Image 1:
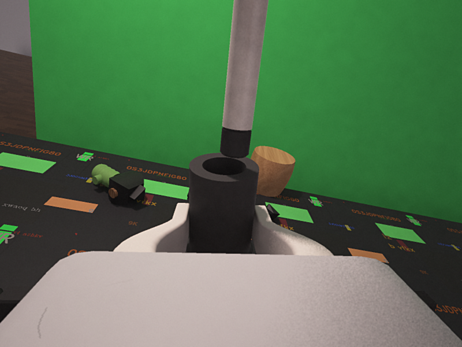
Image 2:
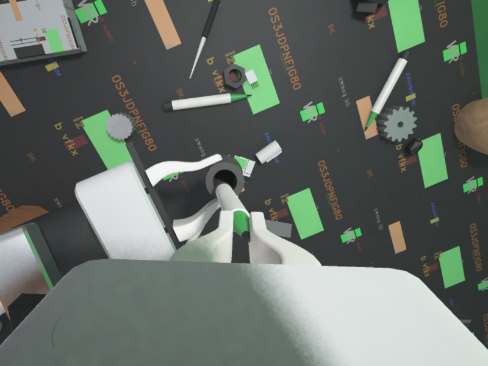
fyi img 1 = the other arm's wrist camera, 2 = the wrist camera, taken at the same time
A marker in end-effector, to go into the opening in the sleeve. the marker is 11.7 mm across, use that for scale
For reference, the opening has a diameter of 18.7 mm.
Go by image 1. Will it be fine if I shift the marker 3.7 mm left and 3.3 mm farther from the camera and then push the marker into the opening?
Not yet. Tilt the marker's back end 2.3 degrees left and 5.2 degrees closer to the camera, pivoting on its leading end. Then make that move, and slide it straight in.
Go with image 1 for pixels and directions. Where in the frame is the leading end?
(234, 154)
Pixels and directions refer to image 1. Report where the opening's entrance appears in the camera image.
(224, 165)
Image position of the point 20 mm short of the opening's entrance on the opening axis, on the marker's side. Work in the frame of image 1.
(227, 118)
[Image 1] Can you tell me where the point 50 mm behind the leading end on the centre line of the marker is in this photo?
(249, 14)
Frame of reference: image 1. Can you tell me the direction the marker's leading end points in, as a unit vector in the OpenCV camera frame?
[-0.10, 0.93, 0.34]
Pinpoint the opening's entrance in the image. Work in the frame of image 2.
(224, 181)
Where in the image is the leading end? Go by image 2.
(222, 189)
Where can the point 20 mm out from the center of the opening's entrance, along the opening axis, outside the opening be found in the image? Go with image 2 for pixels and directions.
(224, 185)
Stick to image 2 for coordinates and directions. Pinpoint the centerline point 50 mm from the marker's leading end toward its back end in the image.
(230, 204)
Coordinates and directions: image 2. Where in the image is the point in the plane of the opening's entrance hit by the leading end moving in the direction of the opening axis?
(222, 187)
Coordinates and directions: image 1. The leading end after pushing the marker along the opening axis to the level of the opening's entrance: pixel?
(232, 169)
